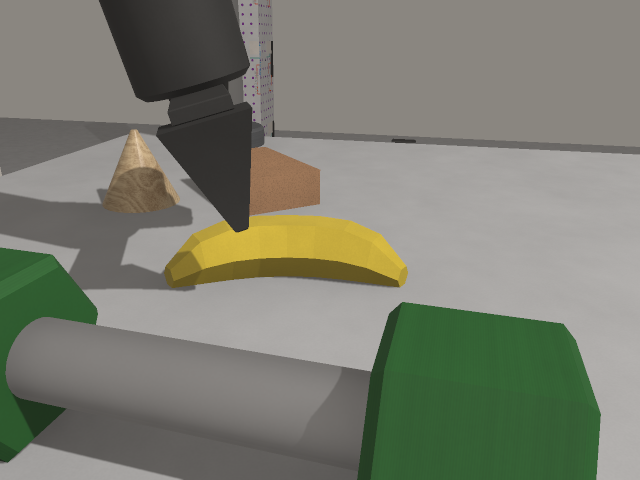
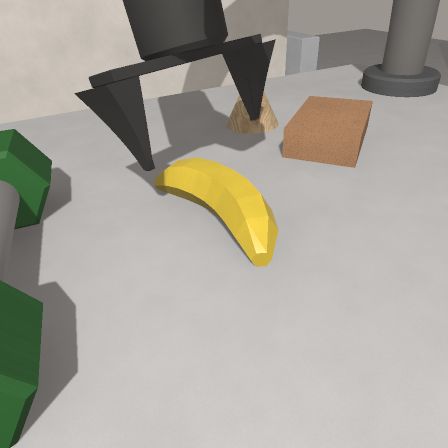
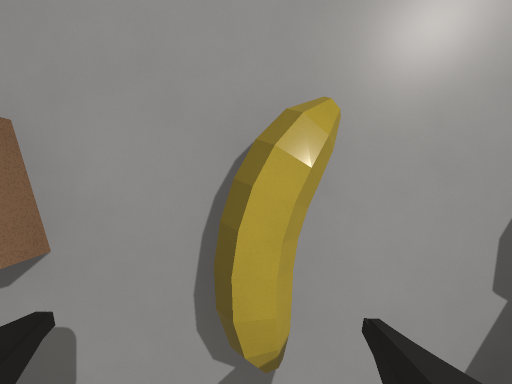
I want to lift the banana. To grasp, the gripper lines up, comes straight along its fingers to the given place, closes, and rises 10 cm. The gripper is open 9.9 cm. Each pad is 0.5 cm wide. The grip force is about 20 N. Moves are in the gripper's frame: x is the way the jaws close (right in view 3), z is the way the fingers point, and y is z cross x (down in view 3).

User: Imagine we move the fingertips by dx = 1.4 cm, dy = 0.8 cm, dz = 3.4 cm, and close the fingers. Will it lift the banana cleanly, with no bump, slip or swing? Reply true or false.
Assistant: true

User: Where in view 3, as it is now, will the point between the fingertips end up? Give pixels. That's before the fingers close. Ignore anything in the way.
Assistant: (252, 281)

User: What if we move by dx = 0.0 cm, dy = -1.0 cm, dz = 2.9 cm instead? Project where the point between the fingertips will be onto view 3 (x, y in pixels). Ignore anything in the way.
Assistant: (219, 249)

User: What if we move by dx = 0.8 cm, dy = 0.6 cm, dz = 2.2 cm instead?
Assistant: (238, 295)

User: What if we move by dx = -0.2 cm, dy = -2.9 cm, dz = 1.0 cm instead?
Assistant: (207, 226)

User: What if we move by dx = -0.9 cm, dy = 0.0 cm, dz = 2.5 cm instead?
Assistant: (195, 277)

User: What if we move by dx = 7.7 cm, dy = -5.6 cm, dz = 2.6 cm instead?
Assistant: (433, 145)
